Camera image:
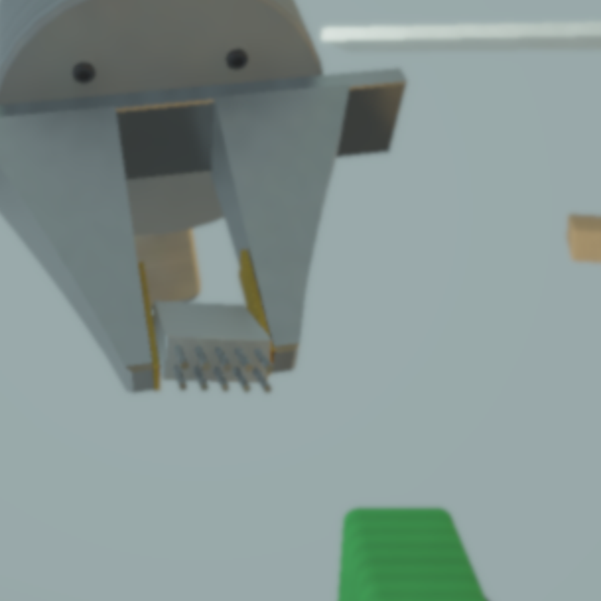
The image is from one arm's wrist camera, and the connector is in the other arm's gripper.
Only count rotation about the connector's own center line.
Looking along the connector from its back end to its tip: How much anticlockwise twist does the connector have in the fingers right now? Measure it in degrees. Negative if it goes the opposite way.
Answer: 10

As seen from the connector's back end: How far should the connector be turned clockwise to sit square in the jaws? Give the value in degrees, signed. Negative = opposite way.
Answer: 10

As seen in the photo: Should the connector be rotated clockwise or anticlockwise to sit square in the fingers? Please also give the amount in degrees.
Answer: 10° anticlockwise
